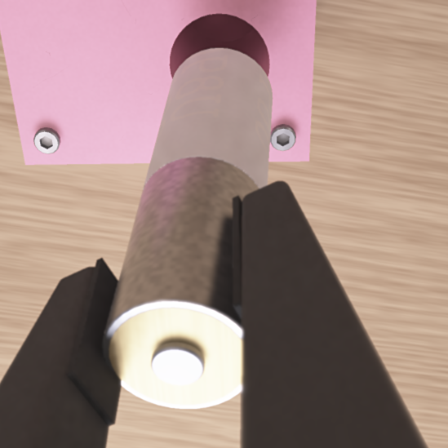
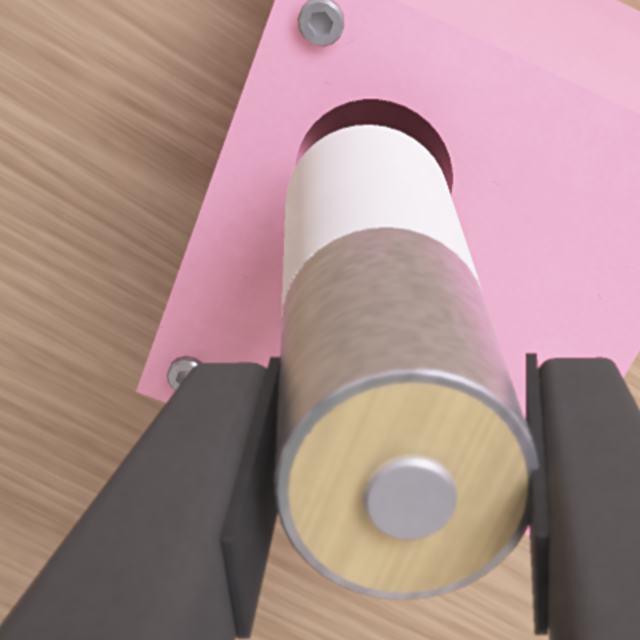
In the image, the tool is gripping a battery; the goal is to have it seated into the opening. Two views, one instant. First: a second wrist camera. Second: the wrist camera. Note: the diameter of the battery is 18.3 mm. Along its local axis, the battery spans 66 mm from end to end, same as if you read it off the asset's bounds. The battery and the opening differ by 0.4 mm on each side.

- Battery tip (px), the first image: (221, 96)
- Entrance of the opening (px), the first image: (219, 65)
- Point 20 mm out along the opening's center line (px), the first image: (217, 105)
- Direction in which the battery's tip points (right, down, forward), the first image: [0.07, -0.68, 0.73]
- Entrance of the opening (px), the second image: (374, 177)
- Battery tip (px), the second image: (368, 206)
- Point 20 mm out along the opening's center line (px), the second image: (365, 243)
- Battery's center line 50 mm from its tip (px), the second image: (395, 399)
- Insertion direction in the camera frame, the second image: [-0.02, -0.56, 0.83]
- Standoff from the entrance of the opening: 12.8 mm
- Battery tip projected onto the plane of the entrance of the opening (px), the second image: (373, 166)
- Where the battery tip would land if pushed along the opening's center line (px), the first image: (222, 71)
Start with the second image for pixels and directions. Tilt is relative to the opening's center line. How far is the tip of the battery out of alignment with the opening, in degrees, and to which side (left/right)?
5 degrees, left
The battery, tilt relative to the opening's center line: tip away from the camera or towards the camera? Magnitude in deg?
Away, 5°
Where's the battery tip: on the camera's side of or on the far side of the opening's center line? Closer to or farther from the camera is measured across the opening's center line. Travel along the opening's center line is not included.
Camera's side
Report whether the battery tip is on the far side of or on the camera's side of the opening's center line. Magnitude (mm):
Camera's side, 1.3 mm
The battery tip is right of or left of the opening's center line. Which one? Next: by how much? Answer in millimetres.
Left, 0.2 mm
